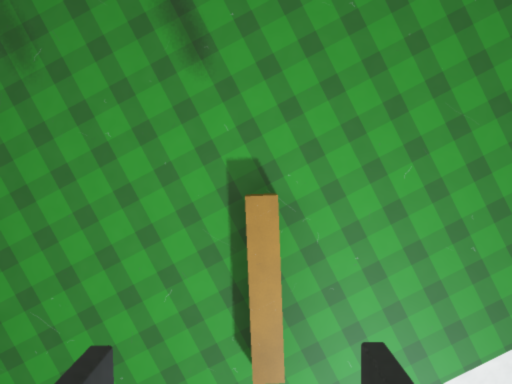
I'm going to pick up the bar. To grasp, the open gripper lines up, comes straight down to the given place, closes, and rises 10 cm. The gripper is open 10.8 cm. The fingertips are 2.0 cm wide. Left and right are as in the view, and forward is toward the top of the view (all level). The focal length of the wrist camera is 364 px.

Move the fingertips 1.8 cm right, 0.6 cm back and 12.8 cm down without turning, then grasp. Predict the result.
It's held firmly, and lifts cleanly.

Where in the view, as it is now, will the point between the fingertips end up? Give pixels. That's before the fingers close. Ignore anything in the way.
(269, 289)

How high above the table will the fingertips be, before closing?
1.8 cm

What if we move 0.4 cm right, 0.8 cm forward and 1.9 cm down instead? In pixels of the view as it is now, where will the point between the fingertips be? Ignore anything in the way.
(248, 332)

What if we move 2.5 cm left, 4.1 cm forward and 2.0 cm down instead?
(188, 264)

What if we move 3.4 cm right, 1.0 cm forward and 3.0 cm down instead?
(304, 318)

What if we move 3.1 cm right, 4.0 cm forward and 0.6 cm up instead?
(310, 282)
